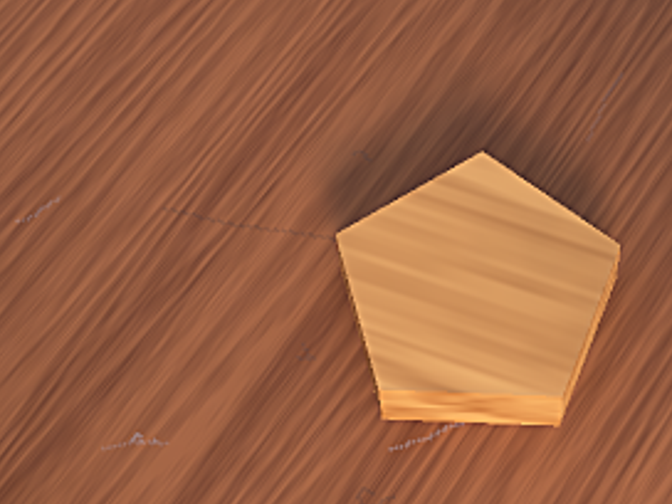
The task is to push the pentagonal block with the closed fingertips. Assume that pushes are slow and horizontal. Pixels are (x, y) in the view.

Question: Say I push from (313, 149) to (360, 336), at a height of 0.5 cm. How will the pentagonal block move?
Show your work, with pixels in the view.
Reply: In the view, it goes mostly down.
The center of mass is at (476, 297).
The push's line passes left of the center of mass.
Pushing down, left of the center of mass, turns it counterclockwise.
Answer: It slides, and turns counterclockwise by about 50° (seen from above).
